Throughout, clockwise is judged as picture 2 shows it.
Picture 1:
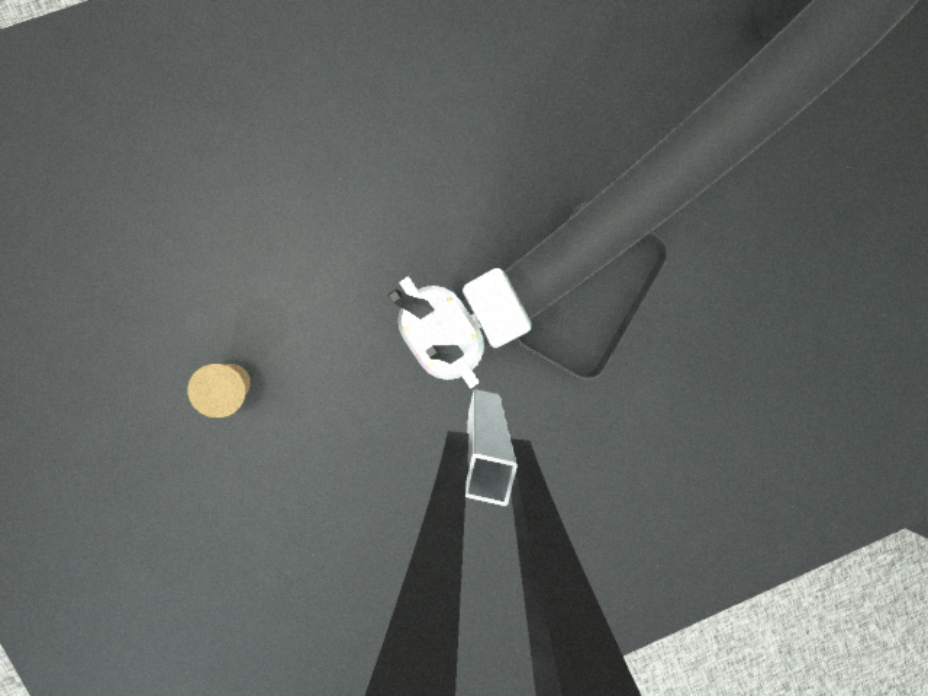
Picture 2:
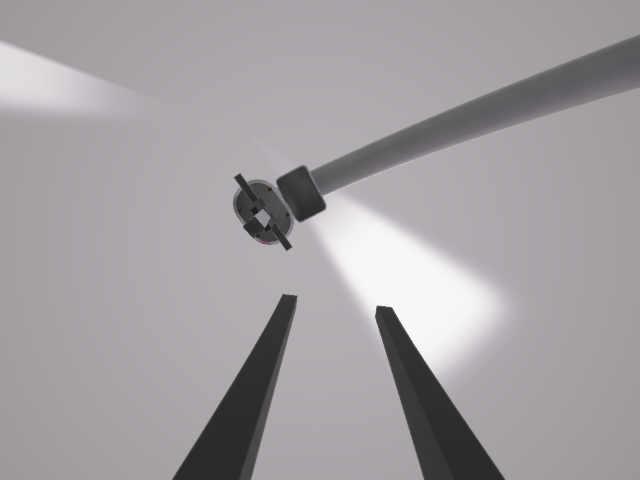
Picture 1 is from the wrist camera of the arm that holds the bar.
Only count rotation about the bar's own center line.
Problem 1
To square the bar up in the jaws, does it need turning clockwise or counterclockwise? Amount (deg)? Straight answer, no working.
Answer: 6 degrees clockwise
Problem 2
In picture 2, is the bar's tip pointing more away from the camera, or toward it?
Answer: Toward
